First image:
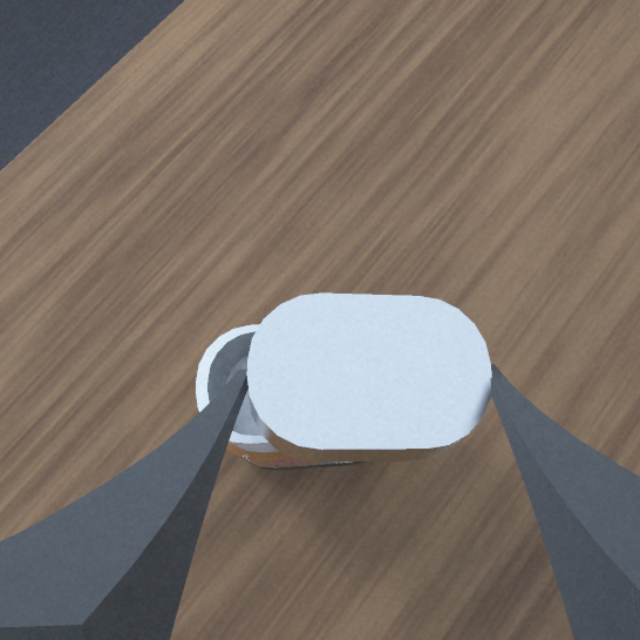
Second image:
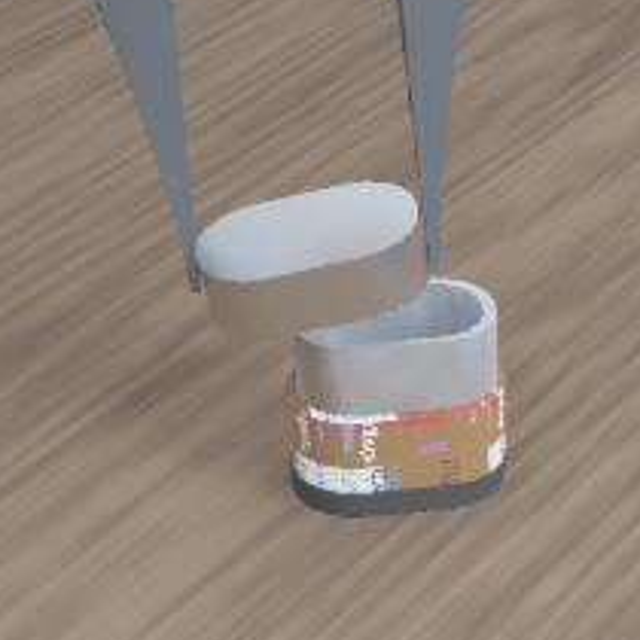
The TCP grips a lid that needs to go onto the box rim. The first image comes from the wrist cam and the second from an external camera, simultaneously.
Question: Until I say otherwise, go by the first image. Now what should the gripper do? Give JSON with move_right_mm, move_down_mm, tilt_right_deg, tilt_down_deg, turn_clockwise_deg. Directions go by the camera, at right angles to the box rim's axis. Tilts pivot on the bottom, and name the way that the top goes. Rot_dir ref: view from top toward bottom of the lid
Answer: {"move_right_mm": -19.9, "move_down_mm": -3.8, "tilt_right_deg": -10, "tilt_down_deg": 3, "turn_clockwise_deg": -2}
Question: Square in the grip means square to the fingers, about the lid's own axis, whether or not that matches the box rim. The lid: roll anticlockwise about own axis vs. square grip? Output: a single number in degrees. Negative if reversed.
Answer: 0
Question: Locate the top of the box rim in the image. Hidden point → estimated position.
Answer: (294, 379)
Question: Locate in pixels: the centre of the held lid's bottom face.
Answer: (362, 388)
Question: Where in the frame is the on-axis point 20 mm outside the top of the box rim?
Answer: (283, 363)
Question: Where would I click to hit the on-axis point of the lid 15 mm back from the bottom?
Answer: (370, 373)
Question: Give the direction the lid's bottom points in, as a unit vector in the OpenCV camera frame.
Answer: [-0.16, 0.38, 0.91]
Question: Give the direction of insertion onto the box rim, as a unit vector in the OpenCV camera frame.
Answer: [0.00, 0.34, 0.94]
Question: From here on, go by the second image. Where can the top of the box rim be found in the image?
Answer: (394, 313)
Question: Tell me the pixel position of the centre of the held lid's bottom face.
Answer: (320, 289)
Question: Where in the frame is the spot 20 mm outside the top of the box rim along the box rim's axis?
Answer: (392, 249)
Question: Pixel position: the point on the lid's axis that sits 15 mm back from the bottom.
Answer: (309, 244)
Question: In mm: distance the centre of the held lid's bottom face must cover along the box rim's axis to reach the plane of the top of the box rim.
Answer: 6.6 mm
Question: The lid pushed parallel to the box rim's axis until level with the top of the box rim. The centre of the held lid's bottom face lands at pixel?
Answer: (321, 310)
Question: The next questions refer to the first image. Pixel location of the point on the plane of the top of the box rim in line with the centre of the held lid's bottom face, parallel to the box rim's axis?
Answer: (363, 392)
